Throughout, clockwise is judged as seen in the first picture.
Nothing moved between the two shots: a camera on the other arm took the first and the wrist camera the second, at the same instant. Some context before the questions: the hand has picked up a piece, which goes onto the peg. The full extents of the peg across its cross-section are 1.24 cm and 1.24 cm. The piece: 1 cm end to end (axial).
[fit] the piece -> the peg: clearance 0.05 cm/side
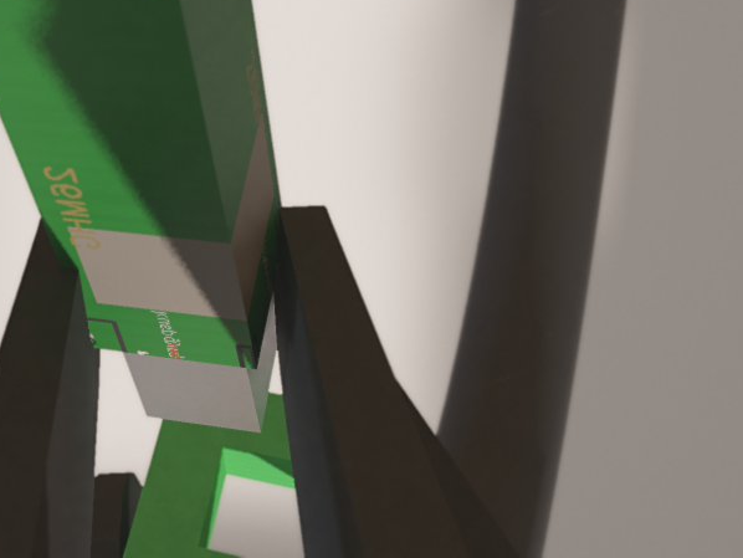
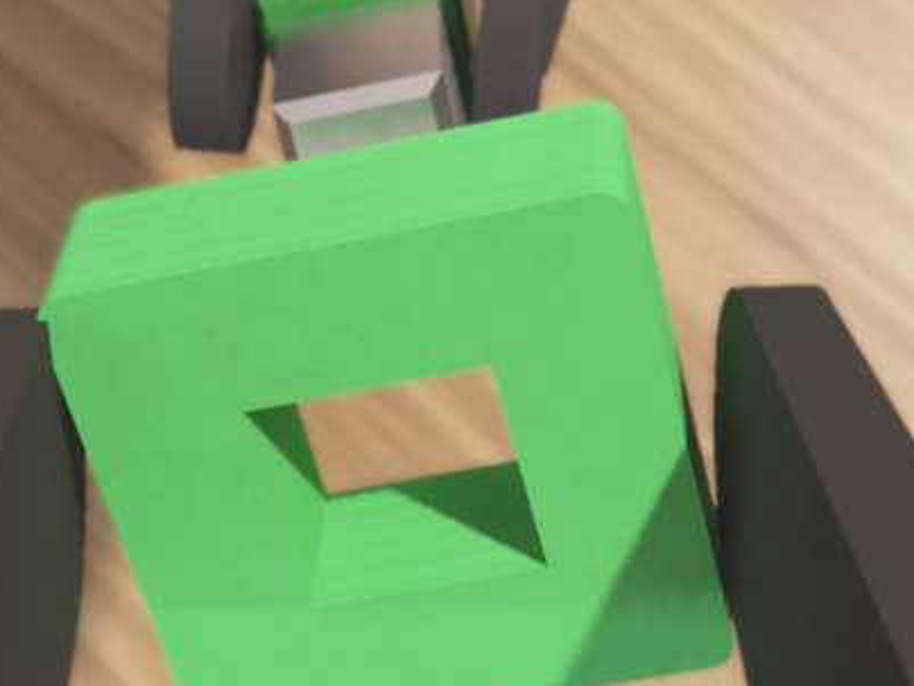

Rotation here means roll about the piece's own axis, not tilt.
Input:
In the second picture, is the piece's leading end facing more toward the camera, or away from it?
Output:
away

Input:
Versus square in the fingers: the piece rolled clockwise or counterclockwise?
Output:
clockwise
